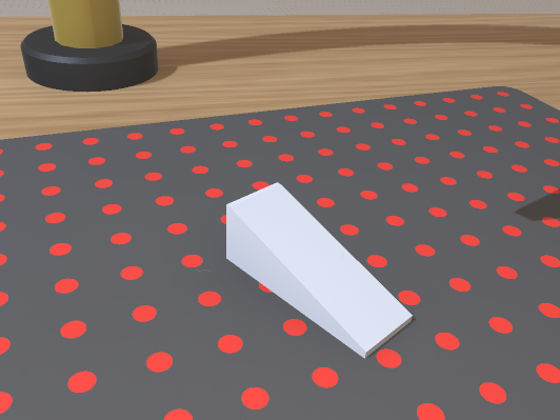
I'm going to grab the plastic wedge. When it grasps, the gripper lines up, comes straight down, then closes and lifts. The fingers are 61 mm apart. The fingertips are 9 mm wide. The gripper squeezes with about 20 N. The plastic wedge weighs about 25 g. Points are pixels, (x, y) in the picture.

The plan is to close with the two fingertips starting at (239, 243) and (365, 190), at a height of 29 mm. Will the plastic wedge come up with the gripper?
No
